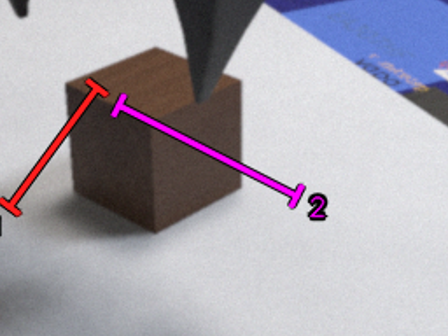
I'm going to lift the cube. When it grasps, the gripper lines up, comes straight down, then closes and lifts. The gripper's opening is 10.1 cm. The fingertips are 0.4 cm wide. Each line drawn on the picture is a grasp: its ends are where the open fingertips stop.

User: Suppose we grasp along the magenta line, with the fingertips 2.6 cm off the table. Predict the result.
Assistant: It's held firmly, and lifts cleanly.
